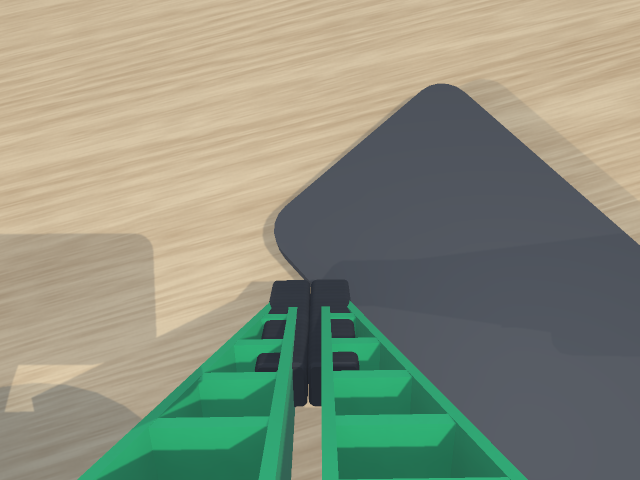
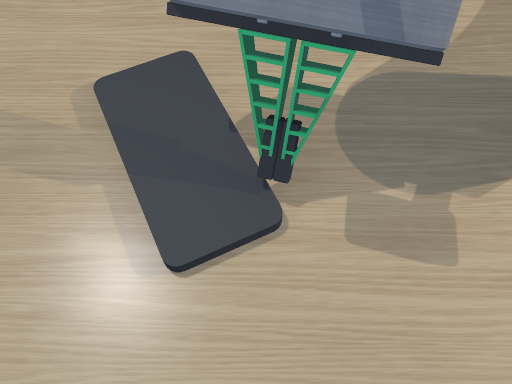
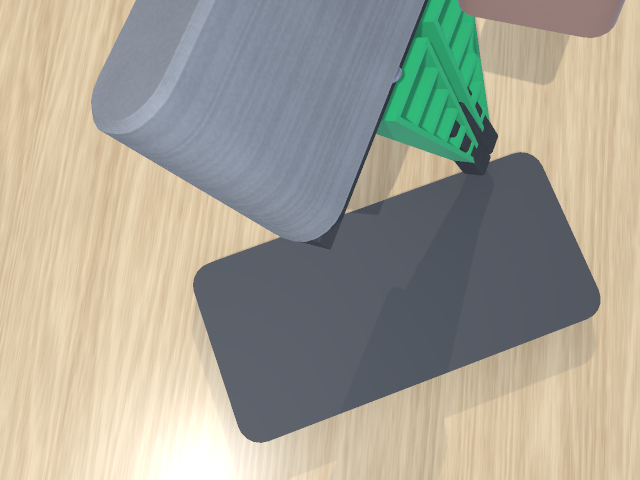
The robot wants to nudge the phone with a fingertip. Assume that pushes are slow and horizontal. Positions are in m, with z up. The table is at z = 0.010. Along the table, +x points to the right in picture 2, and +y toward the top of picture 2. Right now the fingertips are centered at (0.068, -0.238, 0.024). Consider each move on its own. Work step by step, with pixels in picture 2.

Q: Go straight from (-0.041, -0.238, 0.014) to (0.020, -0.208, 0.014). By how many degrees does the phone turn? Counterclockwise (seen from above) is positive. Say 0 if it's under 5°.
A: Center of mass: (181, 147)
Path: (75, 188) to (189, 144)
The line of the push goes through the center of mass.
That leaves almost no lever to turn it.
Answer: 0

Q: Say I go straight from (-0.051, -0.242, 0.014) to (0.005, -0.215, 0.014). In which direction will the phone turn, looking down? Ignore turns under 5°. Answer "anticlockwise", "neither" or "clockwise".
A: Center of mass: (181, 147)
Path: (56, 195) to (162, 154)
The line of the push goes through the center of mass.
That leaves almost no lever to turn it.
Answer: neither
